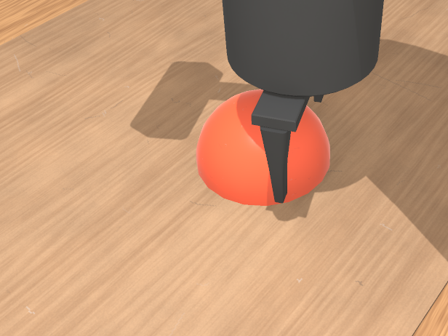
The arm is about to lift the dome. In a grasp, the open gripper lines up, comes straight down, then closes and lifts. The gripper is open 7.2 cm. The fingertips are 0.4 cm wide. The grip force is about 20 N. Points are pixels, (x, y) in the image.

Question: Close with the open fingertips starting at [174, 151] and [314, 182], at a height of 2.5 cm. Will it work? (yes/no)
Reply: no
